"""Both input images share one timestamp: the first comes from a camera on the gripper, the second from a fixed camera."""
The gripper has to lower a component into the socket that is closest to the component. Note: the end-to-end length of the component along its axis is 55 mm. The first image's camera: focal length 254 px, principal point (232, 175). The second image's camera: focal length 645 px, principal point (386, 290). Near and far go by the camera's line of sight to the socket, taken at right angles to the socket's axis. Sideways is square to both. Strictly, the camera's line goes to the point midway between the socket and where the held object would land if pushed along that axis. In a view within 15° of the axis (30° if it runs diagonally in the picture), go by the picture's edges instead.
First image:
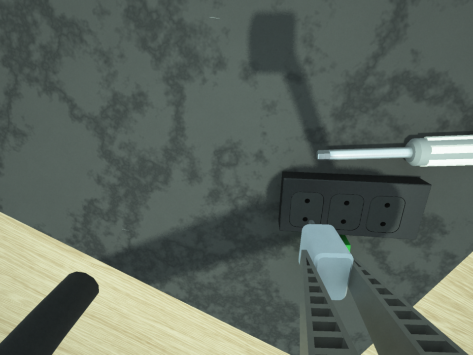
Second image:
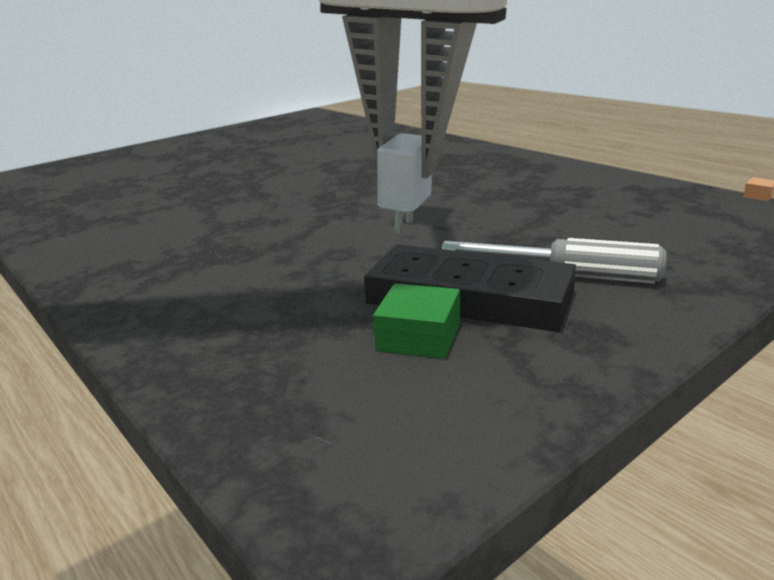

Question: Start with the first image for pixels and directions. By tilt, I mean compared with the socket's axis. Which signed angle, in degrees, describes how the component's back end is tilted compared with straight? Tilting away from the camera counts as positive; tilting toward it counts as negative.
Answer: +3°
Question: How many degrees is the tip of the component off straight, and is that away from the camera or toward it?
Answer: 3°, toward the camera
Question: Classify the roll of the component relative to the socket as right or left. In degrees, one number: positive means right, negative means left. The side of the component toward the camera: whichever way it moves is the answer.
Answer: 0
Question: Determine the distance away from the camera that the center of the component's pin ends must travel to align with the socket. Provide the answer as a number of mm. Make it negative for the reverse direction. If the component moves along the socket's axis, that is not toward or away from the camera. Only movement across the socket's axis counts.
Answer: -5
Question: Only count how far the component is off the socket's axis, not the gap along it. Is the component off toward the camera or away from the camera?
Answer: away from the camera
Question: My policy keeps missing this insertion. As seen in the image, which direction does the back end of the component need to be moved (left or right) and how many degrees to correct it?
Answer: Left, 4 degrees
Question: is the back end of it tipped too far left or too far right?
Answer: right
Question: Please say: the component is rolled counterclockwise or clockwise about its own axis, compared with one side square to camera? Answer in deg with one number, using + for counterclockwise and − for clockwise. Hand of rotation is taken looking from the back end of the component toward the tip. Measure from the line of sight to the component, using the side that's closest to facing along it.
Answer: -27
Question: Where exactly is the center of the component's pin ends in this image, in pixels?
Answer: (309, 231)
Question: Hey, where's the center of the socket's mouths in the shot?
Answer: (306, 210)
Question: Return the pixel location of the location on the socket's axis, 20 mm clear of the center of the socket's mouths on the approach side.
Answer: (309, 220)
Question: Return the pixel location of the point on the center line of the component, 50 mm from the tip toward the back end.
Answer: (329, 274)
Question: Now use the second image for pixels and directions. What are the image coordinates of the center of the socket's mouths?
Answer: (410, 264)
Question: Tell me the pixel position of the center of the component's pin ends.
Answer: (403, 227)
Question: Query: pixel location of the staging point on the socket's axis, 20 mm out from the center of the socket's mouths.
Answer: (409, 236)
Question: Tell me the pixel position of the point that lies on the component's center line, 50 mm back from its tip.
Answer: (406, 150)
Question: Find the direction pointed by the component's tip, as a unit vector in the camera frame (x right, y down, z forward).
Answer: [-0.01, 0.87, 0.49]
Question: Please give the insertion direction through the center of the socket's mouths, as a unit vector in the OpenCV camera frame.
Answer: [0.06, 0.89, 0.45]
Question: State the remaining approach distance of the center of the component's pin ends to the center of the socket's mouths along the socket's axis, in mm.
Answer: 28 mm
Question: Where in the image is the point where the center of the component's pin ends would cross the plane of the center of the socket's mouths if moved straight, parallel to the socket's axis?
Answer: (405, 267)
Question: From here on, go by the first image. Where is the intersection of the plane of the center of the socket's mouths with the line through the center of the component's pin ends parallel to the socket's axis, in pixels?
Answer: (304, 215)
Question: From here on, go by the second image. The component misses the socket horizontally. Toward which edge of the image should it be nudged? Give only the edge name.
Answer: right
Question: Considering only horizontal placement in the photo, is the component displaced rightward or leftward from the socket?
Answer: It's displaced leftward.
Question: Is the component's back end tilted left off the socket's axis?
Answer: no
